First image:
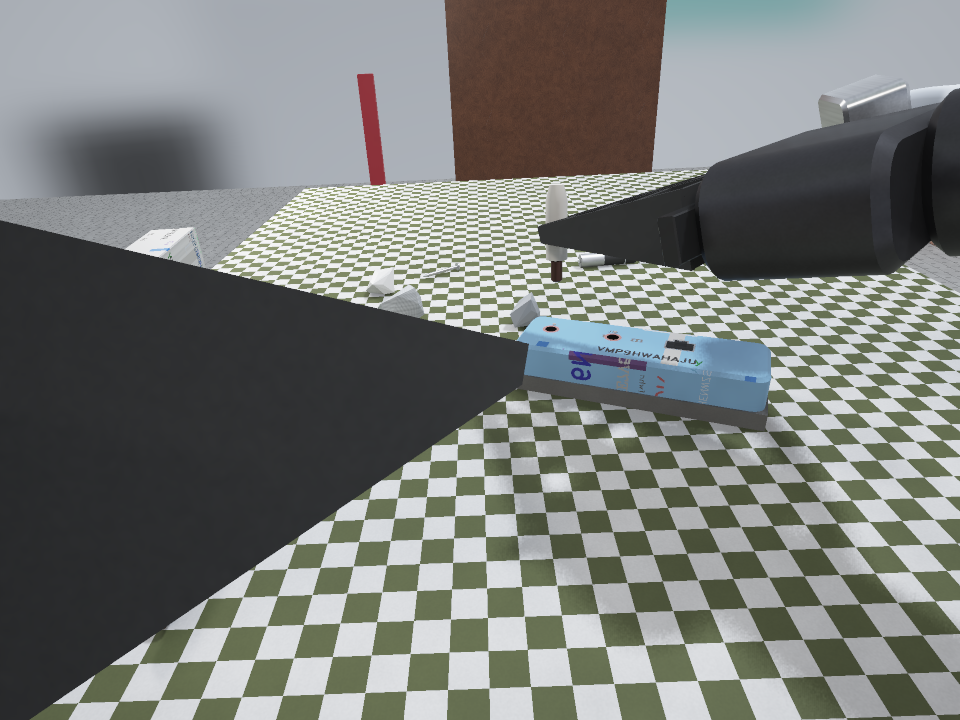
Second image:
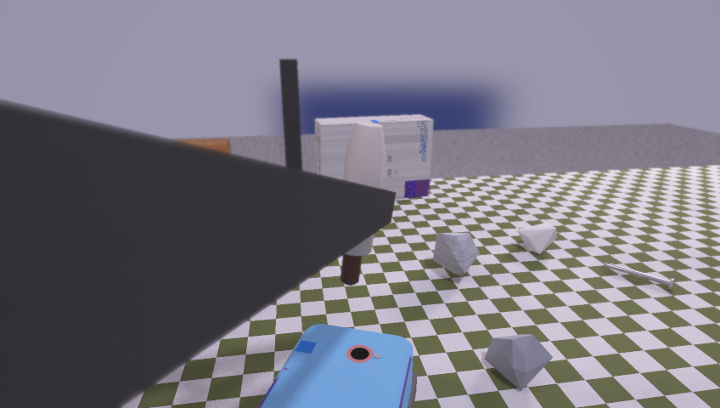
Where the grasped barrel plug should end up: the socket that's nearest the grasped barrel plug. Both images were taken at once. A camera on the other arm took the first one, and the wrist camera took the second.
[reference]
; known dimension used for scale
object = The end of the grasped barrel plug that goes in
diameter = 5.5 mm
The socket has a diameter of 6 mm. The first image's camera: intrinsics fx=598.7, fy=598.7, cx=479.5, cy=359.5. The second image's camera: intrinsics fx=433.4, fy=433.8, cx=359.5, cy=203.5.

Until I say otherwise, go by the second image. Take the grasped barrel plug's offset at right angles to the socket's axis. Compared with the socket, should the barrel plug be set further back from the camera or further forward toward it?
Further back
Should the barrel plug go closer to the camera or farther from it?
Farther
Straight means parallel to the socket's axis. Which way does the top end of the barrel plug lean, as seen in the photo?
Right
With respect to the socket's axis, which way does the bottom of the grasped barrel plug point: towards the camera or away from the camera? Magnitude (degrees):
Towards, 1°
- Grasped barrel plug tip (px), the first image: [556, 281]
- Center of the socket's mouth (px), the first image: [551, 329]
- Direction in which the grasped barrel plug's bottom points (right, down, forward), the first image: [0.05, 0.93, 0.35]
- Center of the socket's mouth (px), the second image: [359, 353]
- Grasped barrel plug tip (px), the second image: [349, 282]
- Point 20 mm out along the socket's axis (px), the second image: [359, 299]
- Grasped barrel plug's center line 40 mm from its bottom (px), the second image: [366, 146]
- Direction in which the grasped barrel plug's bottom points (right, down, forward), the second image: [-0.12, 0.94, 0.32]
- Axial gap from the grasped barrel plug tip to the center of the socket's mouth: 27.3 mm
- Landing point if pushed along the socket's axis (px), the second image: [349, 359]
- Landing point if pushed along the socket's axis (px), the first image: [555, 331]
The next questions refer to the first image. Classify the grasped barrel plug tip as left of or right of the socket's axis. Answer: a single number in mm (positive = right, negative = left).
2.4
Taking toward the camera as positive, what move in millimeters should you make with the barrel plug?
-3.2 mm
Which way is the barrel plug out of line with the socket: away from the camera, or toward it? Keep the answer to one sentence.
It is out of line toward the camera.
